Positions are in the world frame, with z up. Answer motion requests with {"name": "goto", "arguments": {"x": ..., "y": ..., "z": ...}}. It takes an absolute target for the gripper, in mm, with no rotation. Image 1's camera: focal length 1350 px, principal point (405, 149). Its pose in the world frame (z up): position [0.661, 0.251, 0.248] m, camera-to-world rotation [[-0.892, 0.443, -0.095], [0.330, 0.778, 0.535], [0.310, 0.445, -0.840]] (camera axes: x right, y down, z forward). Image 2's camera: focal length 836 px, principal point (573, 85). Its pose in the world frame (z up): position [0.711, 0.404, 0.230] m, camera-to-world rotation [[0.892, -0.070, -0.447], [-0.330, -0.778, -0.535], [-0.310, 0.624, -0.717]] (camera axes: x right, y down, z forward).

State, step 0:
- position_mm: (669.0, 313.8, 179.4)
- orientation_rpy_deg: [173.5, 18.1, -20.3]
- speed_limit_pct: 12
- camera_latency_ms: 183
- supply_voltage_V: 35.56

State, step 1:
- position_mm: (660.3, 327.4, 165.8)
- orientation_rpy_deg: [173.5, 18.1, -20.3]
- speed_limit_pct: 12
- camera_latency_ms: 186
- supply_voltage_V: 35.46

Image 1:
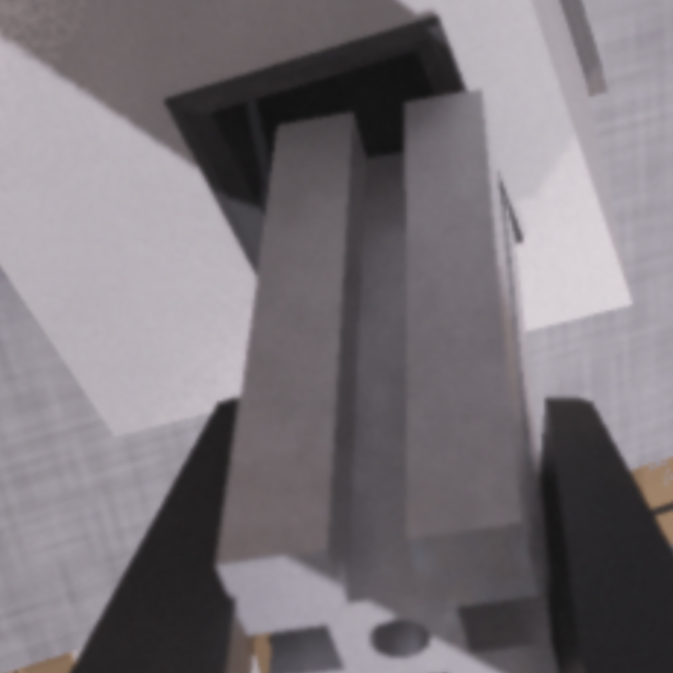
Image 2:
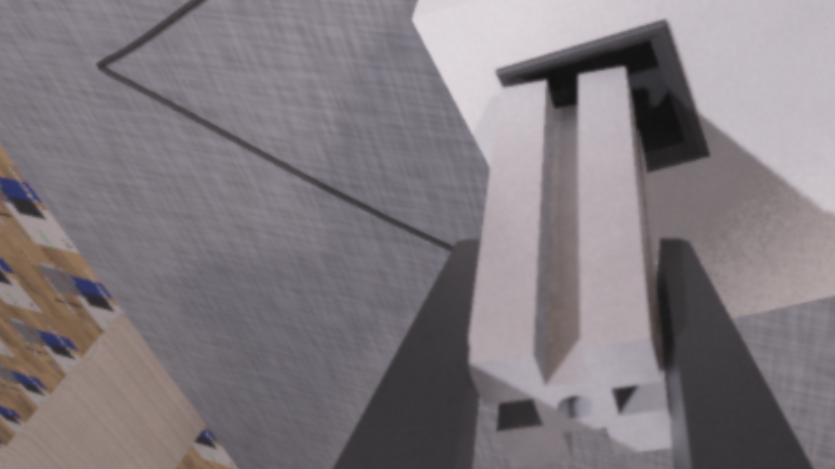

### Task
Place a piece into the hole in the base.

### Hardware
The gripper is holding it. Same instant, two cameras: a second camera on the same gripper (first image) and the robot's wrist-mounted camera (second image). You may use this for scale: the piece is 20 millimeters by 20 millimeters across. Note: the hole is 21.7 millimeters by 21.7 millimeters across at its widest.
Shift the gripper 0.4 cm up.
{"name": "goto", "arguments": {"x": 660.3, "y": 327.4, "z": 169.8}}
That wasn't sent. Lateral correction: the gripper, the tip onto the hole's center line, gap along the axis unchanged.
{"name": "goto", "arguments": {"x": 665.0, "y": 325.9, "z": 164.2}}
